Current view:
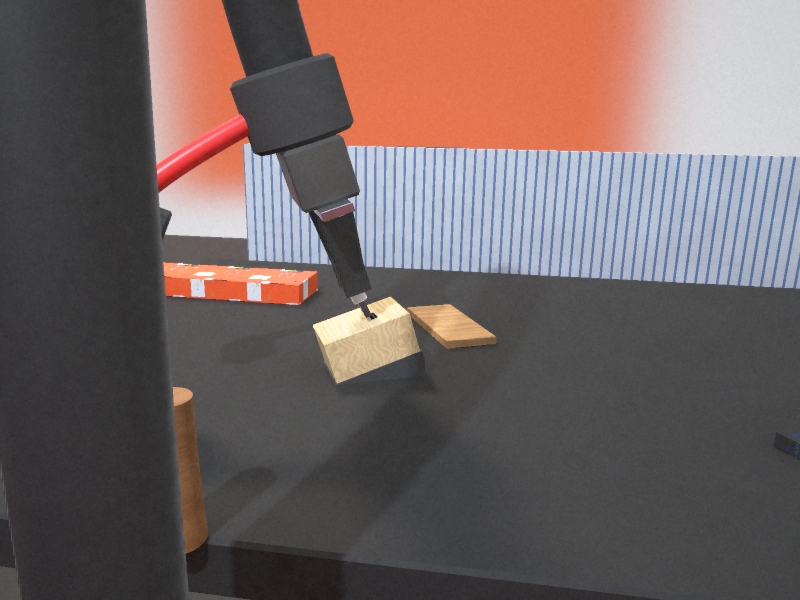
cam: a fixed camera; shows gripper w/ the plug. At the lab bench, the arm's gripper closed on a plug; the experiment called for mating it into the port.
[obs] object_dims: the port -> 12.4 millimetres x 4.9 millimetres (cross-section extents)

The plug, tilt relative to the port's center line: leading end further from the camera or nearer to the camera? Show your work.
Leading end at (367, 315)
10 mm back along its center line: (361, 303)
If it were straight, that would be at (364, 303)
The difference has a component of 0.8 px further from the camera
At about 0.46 px/mm, that's 0.8 / 0.46 = 1.7 mm
Its tail end leans asin(1.7 / 10) = 10° that way, so its leading end points nearer to the camera
Final answer: nearer

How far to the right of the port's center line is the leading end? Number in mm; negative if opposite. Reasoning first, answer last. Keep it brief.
Leading end at (367, 315), port at (372, 316)
Gap along the axis ≈ 3.4 mm
Pushed straight in, it lands at (369, 319)
Its miss has a component of 4.3 px to the left
Scale that way ≈ 1.39 px/mm
Offset = 4.3 / 1.39 = 3.1 mm
Final answer: -3.1

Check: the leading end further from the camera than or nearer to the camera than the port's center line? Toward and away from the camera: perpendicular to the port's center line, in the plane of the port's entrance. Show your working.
Leading end at (367, 315), port at (372, 316)
Gap along the axis ≈ 3.4 mm
Pushed straight in, it lands at (369, 319)
Its miss has a component of 2.7 px nearer to the camera
Scale that way ≈ 0.49 px/mm
Offset = 2.7 / 0.49 = 5.5 mm
Final answer: nearer
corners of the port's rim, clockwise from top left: (367, 314), (373, 312), (377, 317), (371, 319)
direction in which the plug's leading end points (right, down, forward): [0.43, 0.89, 0.17]
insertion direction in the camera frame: [0.26, 0.91, 0.33]
